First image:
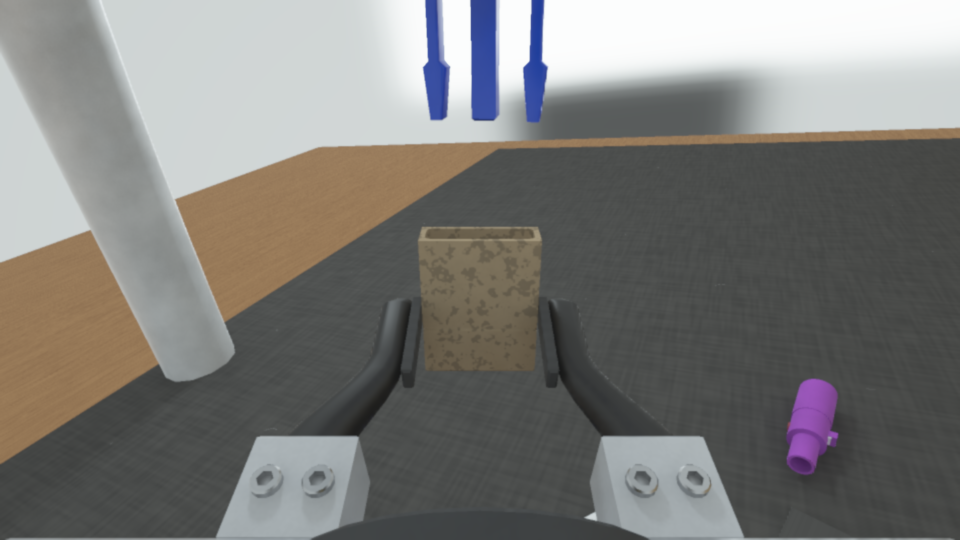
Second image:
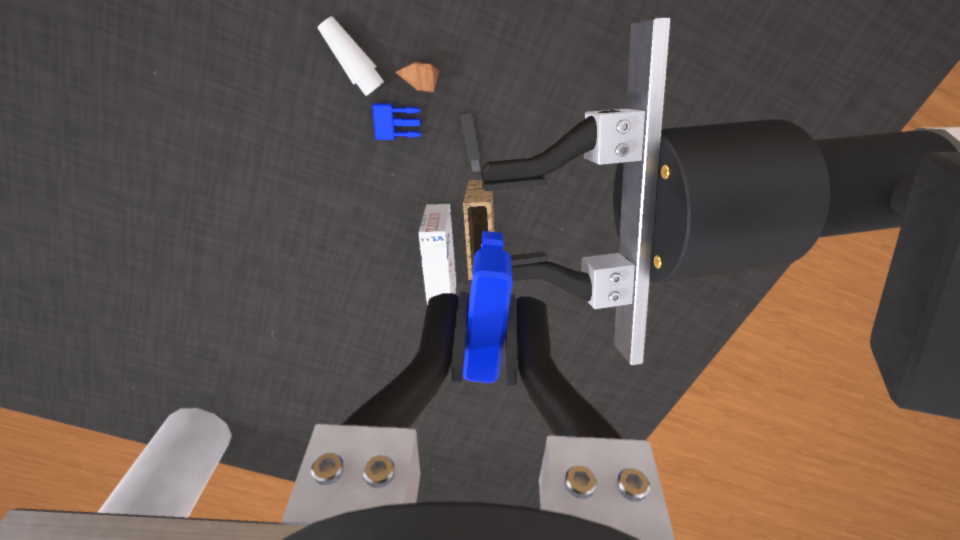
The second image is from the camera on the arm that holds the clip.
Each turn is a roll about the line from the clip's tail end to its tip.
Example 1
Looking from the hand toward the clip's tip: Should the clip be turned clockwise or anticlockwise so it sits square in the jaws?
anticlockwise
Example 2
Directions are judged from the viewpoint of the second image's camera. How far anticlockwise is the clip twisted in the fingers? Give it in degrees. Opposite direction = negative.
-4
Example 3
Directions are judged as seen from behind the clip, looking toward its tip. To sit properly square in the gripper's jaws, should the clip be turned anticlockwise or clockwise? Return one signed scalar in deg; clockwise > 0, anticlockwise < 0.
-4
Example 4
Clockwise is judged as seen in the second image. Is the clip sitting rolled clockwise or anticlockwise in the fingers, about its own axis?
clockwise
